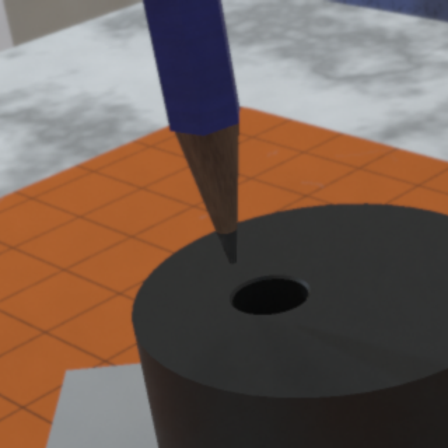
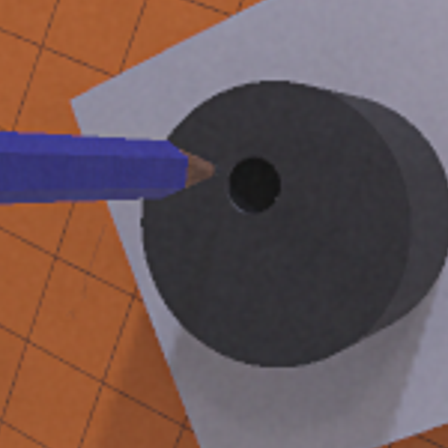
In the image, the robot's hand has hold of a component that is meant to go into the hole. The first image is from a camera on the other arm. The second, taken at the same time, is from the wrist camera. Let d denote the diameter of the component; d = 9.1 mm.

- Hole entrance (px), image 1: [270, 294]
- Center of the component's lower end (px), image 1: [232, 261]
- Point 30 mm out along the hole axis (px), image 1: [239, 67]
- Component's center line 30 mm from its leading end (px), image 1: [187, 27]
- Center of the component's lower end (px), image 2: [219, 170]
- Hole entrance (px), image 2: [252, 185]
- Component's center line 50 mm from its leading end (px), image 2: [50, 168]
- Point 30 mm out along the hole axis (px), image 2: [180, 188]
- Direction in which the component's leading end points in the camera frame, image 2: [0.43, -0.01, 0.90]
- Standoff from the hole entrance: 6.3 mm
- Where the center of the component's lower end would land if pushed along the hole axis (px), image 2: [233, 170]
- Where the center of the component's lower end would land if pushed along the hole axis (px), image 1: [239, 306]

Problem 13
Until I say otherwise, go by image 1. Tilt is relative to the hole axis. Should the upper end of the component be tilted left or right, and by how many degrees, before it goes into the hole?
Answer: Right, 2 degrees

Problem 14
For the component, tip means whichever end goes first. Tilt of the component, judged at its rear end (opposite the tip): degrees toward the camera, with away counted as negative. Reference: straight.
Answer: 3°

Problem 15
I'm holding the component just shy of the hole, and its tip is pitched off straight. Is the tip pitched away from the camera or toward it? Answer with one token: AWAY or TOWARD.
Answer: AWAY

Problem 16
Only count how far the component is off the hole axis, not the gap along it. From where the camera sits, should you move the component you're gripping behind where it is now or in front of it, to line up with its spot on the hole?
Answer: Behind

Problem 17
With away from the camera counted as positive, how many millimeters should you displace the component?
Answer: 2.0 mm

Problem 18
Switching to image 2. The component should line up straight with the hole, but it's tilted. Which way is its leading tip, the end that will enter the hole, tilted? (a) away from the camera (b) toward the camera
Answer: b

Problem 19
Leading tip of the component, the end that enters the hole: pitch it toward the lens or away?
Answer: Away
